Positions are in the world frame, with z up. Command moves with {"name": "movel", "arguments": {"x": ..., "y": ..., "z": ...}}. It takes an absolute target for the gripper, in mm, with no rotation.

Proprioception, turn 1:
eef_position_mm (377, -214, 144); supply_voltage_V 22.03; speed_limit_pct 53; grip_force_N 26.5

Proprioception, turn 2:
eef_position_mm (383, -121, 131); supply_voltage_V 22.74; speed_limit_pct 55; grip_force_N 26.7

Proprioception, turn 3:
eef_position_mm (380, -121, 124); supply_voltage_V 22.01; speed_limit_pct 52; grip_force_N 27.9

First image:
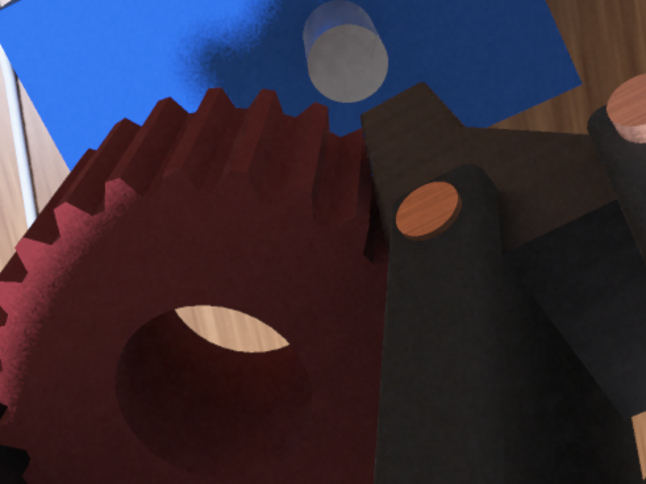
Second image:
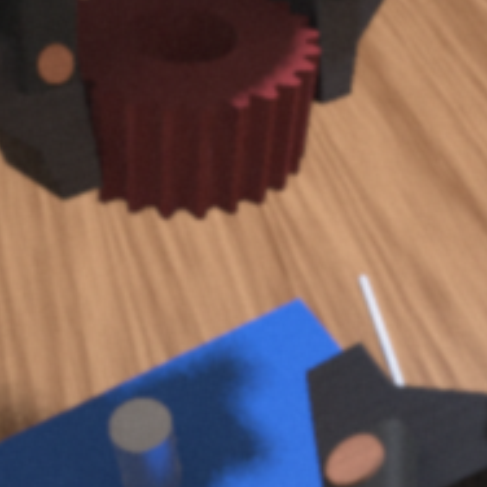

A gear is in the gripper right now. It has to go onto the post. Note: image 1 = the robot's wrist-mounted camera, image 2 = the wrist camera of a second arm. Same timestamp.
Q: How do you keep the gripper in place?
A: {"name": "movel", "arguments": {"x": 380, "y": -121, "z": 124}}
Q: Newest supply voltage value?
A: 22.01 V
